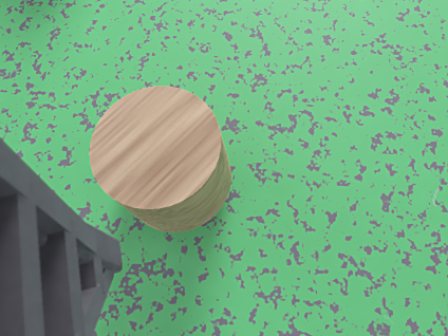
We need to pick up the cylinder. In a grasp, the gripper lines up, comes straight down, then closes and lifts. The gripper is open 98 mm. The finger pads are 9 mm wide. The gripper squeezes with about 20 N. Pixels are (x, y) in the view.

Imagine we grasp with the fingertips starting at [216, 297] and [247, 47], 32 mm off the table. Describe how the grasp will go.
A finger catches its edge, and pushes it aside.
